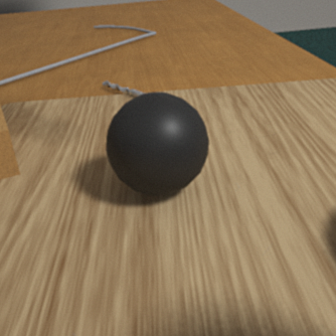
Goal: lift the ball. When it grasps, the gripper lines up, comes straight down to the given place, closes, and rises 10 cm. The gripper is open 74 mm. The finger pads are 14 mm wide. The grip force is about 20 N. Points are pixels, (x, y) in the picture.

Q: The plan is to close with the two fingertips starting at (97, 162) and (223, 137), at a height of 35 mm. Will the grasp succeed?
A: Yes
